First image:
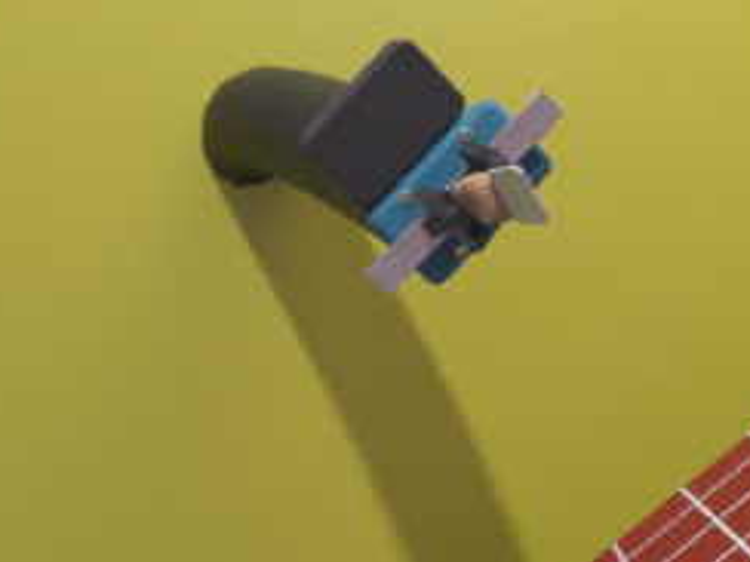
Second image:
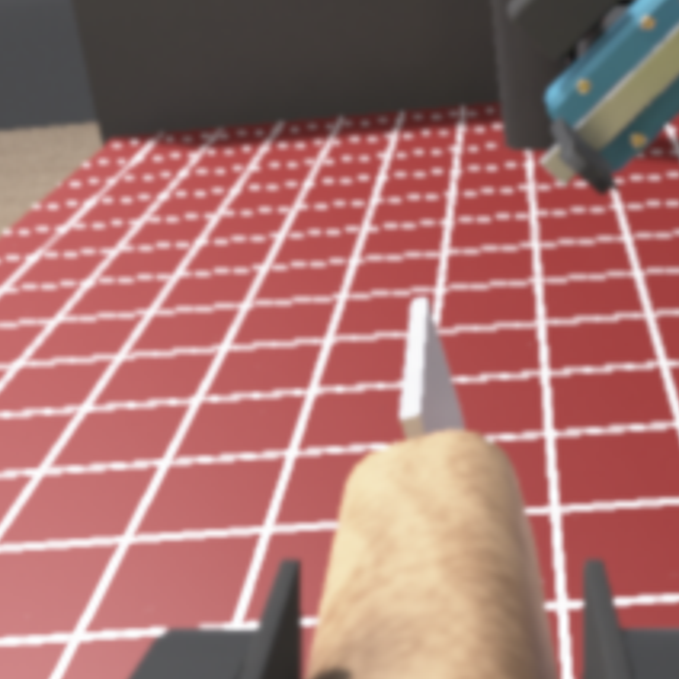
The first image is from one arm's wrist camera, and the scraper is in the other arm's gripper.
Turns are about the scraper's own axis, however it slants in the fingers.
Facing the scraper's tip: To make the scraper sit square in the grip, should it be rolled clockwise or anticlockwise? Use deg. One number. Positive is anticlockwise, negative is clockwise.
15
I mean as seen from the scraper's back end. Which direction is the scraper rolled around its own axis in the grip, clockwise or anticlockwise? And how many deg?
15° anticlockwise
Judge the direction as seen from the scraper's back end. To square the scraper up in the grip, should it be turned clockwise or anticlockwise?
Clockwise
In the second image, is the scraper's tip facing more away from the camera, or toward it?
Away
